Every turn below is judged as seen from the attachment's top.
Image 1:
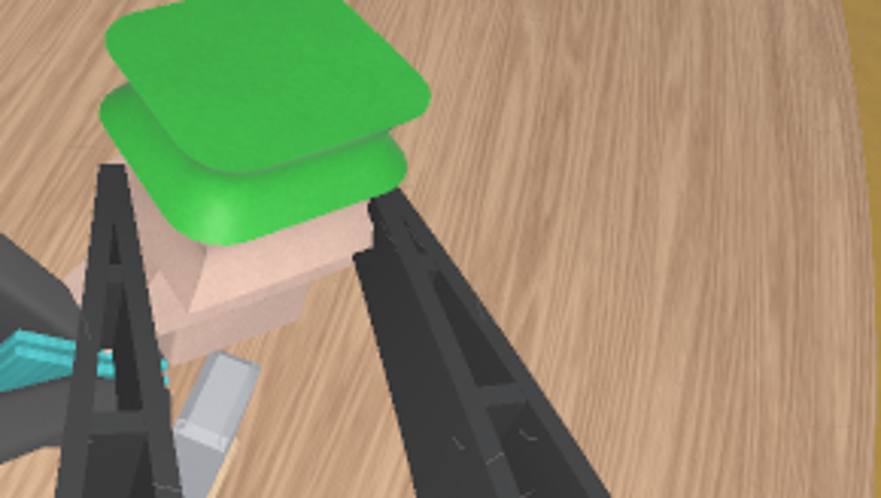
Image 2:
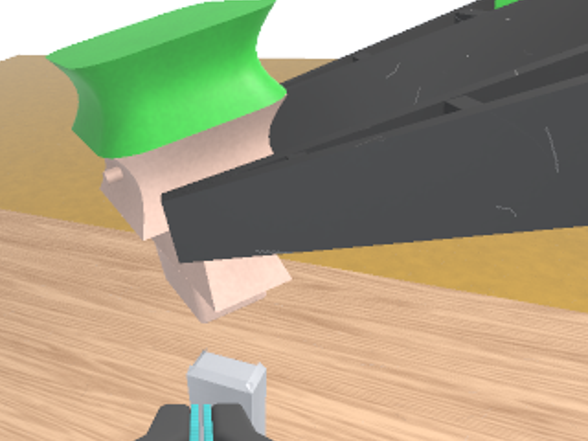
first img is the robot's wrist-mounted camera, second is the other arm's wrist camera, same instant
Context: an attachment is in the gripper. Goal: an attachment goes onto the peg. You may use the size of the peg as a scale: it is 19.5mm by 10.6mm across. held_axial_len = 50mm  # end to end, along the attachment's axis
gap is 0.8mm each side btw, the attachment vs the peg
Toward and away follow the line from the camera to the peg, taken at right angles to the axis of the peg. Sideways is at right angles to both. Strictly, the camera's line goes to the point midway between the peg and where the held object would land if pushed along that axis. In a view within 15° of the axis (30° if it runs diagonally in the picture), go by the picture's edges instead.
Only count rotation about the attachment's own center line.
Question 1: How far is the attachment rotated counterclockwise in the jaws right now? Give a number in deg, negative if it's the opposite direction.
+19

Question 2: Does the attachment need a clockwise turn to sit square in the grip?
Yes

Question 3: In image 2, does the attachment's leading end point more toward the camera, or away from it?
Away
